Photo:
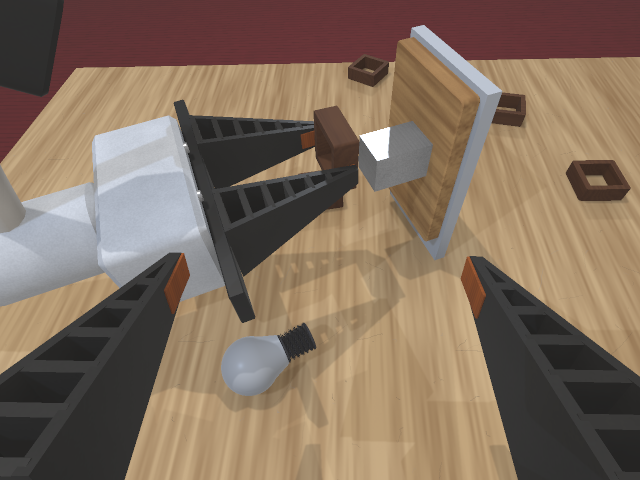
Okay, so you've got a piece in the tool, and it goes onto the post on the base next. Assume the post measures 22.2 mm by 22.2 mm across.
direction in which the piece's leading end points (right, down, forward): [0.95, -0.26, 0.17]
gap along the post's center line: 12.0 mm
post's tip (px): (367, 164)
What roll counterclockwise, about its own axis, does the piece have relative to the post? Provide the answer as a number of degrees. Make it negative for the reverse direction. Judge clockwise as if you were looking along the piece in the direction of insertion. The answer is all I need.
0
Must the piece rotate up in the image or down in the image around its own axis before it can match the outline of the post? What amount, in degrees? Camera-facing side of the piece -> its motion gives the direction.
0°
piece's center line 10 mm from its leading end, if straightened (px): (328, 152)
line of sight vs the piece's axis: 73°
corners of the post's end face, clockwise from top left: (359, 135), (377, 161), (374, 191), (358, 166)
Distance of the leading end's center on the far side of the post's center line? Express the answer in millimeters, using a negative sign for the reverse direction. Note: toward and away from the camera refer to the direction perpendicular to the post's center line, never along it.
-10.8
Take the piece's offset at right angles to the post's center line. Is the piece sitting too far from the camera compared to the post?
No
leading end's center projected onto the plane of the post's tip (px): (368, 141)
